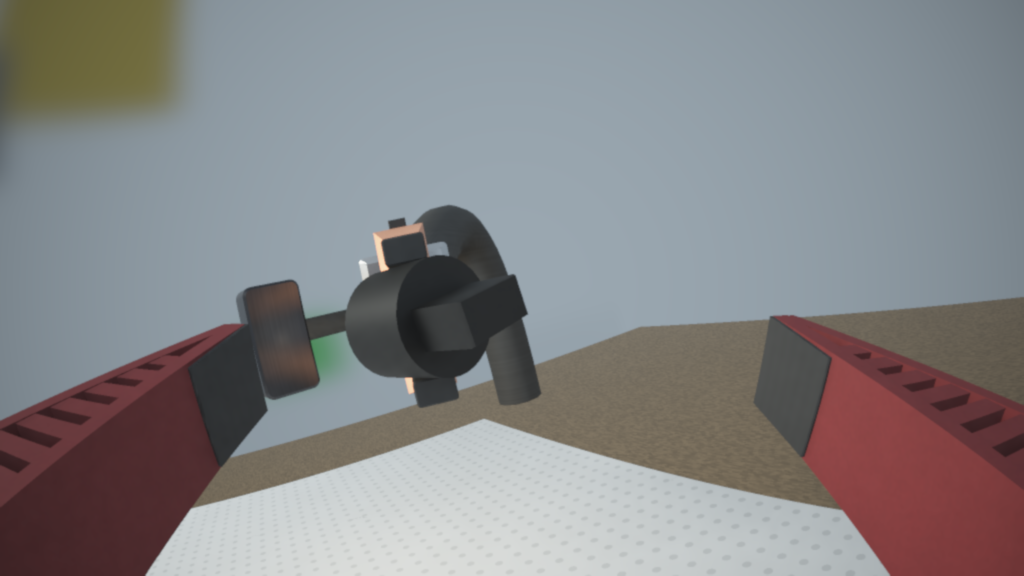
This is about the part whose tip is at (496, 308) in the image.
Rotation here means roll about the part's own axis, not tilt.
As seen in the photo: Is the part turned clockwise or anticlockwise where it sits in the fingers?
Anticlockwise

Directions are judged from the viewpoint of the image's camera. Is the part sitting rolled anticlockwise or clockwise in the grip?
Anticlockwise

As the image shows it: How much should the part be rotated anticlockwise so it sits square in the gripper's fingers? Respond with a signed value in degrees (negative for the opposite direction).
-9

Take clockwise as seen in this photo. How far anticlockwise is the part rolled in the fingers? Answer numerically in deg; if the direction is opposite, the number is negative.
9
